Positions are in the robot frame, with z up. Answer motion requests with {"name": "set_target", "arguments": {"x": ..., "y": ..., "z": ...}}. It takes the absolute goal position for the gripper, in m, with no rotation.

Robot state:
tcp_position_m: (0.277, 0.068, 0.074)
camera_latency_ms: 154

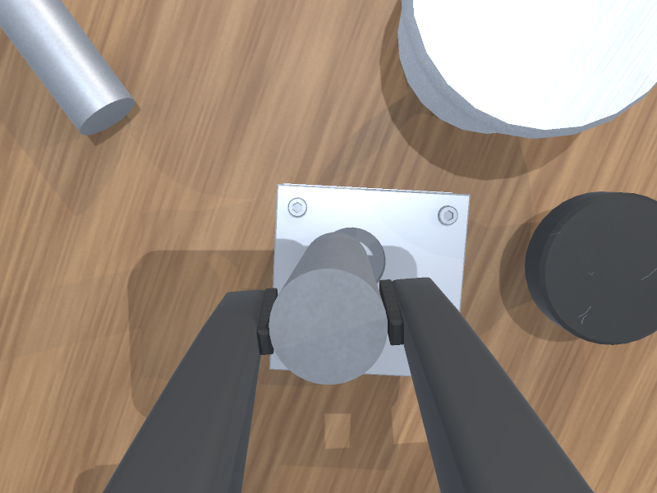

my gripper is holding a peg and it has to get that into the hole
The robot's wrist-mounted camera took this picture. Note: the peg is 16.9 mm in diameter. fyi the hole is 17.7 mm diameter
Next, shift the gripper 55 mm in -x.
{"name": "set_target", "arguments": {"x": 0.222, "y": 0.068, "z": 0.074}}
